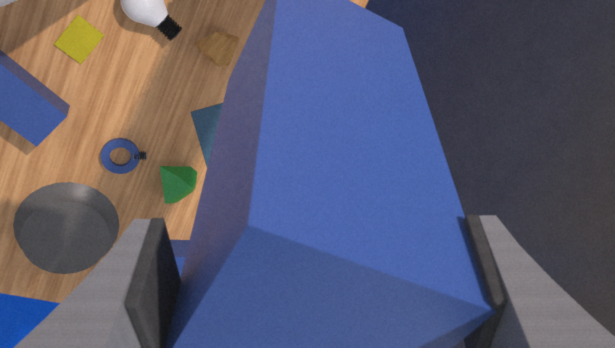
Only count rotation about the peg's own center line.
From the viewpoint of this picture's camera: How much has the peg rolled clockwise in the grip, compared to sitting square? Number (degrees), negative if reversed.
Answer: 28
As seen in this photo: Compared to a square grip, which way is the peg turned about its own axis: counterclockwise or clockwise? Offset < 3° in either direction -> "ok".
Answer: clockwise
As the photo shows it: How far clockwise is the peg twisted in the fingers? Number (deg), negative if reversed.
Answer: 28
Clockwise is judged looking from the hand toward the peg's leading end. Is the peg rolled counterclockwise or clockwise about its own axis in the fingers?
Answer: clockwise
